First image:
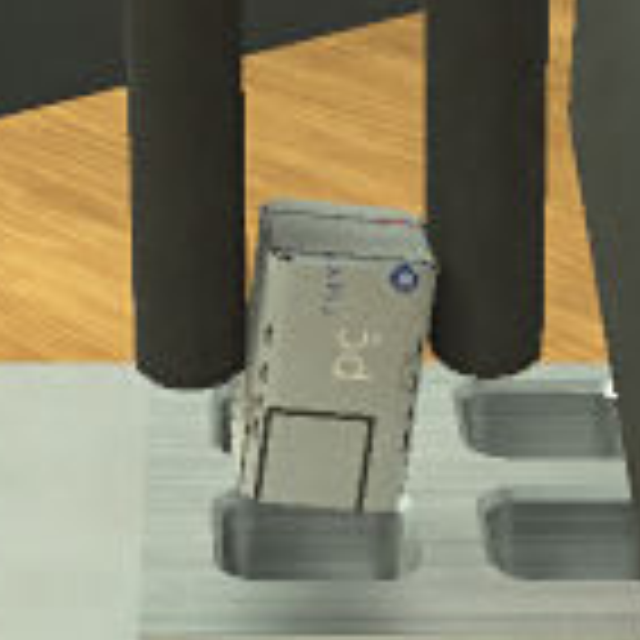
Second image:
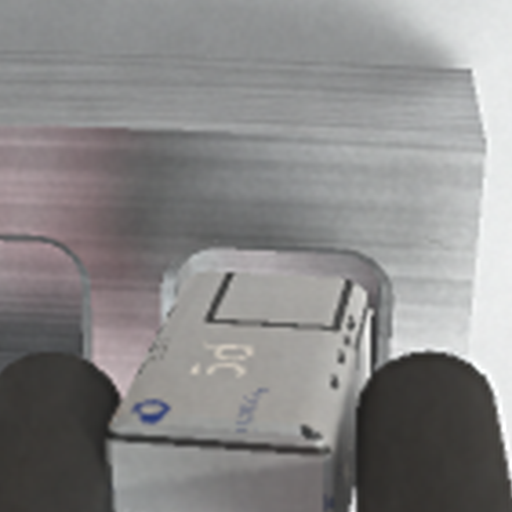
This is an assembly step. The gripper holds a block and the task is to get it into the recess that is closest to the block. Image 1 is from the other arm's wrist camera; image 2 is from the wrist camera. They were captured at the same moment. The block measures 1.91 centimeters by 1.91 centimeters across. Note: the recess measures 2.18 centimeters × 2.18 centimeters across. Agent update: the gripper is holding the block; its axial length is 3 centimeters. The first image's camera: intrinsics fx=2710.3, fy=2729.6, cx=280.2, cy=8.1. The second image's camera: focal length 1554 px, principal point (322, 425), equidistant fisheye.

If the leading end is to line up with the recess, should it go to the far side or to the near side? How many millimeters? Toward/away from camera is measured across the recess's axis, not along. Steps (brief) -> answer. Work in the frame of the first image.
The first image: leading end at (314, 471), recess at (315, 531)
The second image: leading end at (276, 359), recess at (275, 349)
Let g be the gap along the axis, d the offset away from the first image's camera, and s the offset to the right in the first image
s ≈ -0.3 mm
In the first image it looks 6.8 mm out along the axis: 0.89 g + 0.45 d = 6.8
In the second image it looks 0.9 mm out along the axis: 0.46 g + 0.89 d + 0.02 s = 0.9
Solving: g = 9.6 mm, d = -4.0 mm
Answer: Far side, 4.0 mm
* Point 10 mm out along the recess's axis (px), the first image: (316, 453)
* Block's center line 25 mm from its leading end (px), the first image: (342, 270)
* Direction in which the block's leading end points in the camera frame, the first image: [-0.13, 0.95, 0.28]
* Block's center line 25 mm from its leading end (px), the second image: (229, 490)
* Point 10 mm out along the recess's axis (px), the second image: (270, 395)
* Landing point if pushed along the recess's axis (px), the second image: (281, 316)
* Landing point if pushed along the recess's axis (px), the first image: (312, 547)

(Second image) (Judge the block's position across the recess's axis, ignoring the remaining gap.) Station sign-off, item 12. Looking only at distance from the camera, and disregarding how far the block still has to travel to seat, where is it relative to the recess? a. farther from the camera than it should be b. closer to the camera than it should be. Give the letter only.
b
